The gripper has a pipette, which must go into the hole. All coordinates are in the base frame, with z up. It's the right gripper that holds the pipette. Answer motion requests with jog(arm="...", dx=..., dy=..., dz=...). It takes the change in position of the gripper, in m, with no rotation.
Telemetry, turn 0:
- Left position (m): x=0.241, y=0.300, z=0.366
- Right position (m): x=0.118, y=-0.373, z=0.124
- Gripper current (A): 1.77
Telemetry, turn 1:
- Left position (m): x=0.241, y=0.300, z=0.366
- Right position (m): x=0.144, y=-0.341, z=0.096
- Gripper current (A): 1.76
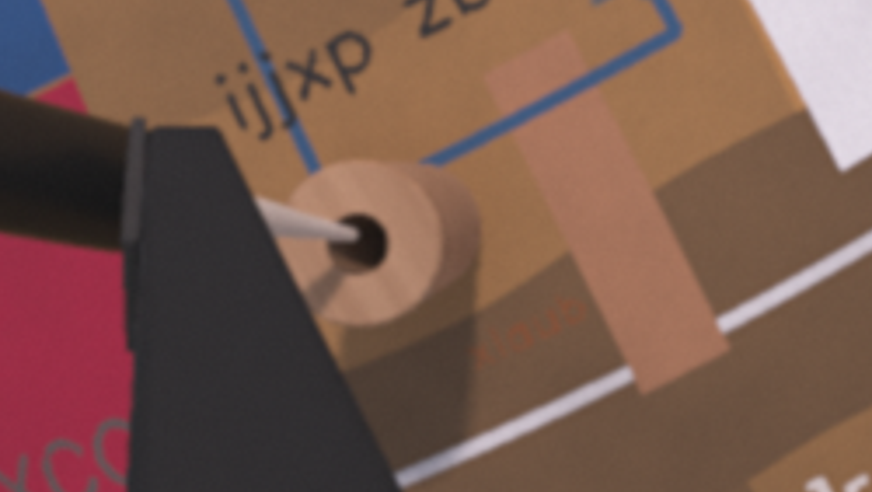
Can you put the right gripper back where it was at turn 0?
jog(arm="right", dx=-0.026, dy=-0.032, dz=0.028)

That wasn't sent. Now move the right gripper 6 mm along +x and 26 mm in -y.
jog(arm="right", dx=0.006, dy=-0.026, dz=0.000)

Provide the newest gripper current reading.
1.76 A
